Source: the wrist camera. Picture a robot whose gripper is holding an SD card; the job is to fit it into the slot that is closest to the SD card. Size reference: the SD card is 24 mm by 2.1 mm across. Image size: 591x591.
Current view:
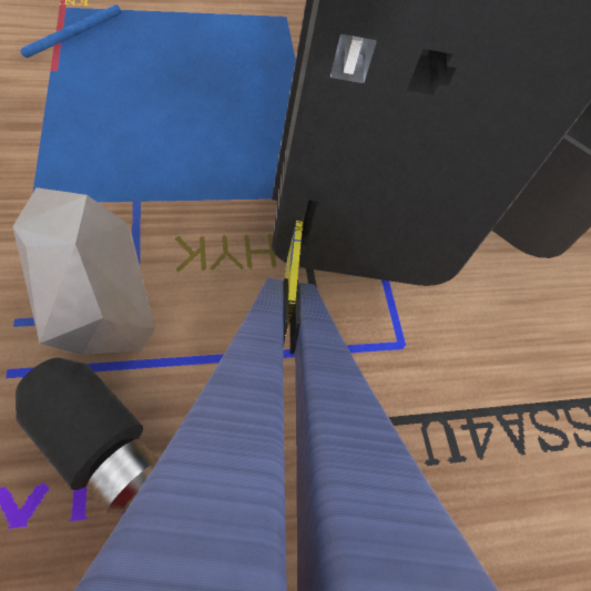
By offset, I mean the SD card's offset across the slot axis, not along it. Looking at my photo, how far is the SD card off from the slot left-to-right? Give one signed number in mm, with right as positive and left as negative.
-3.7 mm
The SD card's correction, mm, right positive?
3.7 mm
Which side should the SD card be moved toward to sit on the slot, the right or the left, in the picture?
right
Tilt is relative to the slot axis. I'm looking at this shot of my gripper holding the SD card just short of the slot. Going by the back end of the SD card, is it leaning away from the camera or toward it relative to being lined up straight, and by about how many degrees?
Toward the camera, 4°
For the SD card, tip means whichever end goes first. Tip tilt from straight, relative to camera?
4° away from the camera.
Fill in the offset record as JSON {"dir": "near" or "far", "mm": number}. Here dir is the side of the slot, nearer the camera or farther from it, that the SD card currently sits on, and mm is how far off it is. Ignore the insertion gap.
{"dir": "far", "mm": 8.7}
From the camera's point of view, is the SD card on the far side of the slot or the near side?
The far side
